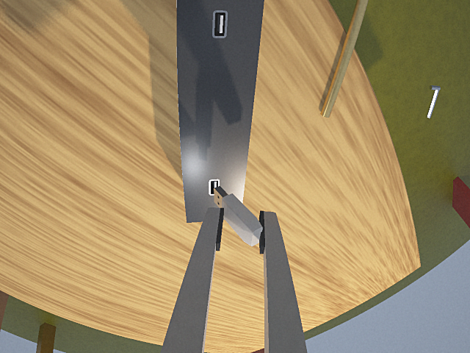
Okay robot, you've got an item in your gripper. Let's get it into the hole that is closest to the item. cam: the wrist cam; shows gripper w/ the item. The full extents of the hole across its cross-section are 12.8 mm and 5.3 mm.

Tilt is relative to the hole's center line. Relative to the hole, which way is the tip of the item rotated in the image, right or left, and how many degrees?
Left, 24 degrees
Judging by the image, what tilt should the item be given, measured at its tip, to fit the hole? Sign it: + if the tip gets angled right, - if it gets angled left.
24°
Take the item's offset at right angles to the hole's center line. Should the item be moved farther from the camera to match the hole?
Yes
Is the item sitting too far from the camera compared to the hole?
No
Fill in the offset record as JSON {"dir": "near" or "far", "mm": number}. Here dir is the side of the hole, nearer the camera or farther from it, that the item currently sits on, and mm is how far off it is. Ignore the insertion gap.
{"dir": "near", "mm": 10.5}
